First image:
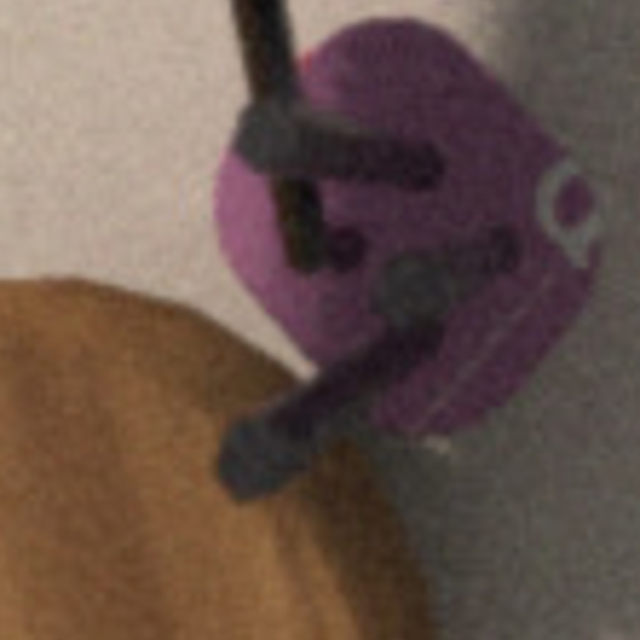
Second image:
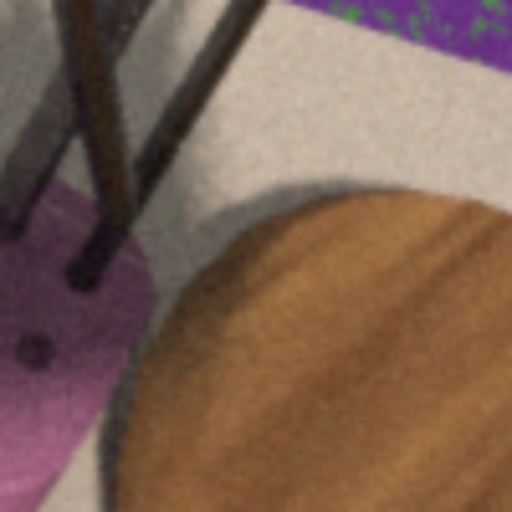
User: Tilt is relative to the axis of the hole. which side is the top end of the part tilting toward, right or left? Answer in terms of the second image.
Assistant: left
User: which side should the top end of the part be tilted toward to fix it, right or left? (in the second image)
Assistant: right
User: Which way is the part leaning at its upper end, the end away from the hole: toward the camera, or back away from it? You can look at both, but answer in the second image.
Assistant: Toward the camera
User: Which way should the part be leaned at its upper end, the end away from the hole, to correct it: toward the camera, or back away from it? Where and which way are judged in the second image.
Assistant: Back away from it
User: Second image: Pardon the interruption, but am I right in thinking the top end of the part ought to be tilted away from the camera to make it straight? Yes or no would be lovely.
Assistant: Yes
